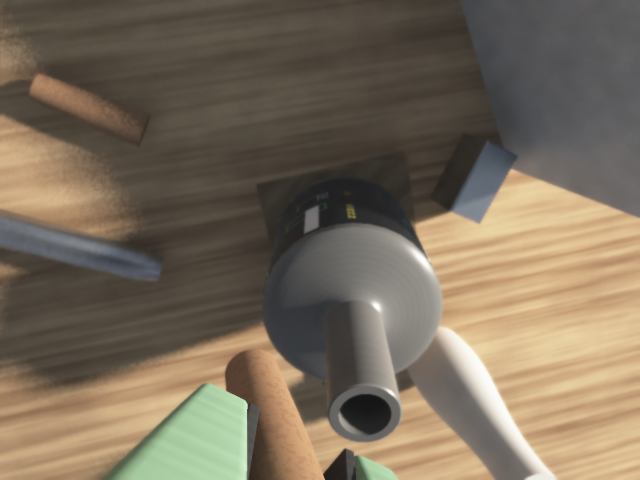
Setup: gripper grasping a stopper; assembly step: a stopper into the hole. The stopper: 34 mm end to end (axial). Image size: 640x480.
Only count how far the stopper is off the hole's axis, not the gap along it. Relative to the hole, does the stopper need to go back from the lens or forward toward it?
Back from the lens, 20.2 mm.
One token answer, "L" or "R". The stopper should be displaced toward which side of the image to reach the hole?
R
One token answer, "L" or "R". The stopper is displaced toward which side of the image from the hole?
L
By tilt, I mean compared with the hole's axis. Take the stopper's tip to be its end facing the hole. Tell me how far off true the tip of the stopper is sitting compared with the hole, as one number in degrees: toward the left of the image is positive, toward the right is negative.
16°
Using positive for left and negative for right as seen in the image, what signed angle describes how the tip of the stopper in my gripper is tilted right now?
16°
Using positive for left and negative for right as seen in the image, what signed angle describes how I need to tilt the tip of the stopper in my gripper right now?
-16°
